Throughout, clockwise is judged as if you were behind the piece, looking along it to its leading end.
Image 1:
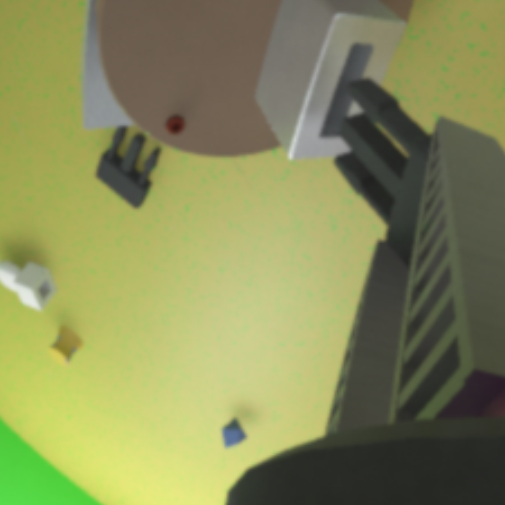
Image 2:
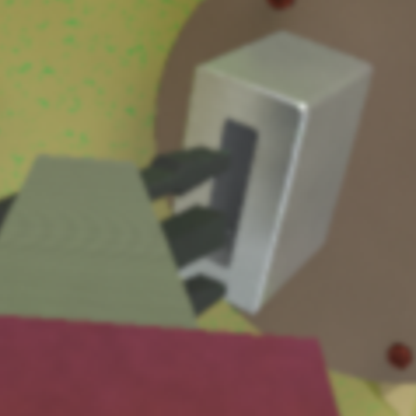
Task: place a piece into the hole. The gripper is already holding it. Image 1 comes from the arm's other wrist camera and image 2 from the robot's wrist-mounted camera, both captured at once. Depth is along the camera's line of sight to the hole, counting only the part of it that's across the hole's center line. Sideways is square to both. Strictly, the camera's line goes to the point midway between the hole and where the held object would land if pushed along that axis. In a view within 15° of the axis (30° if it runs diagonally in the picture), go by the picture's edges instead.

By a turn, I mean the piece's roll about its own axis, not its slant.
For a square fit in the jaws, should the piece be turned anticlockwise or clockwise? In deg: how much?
clockwise, 12°
